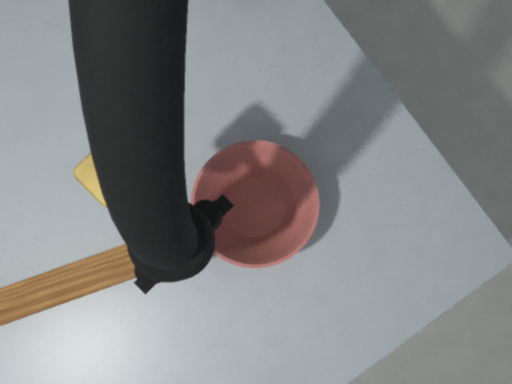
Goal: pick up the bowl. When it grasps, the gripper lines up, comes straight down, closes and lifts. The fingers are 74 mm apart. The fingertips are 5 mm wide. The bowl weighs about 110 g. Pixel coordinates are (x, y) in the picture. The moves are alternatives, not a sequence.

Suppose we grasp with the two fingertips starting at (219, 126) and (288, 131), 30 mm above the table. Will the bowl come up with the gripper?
No.

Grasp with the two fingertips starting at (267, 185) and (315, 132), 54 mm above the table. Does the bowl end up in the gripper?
No
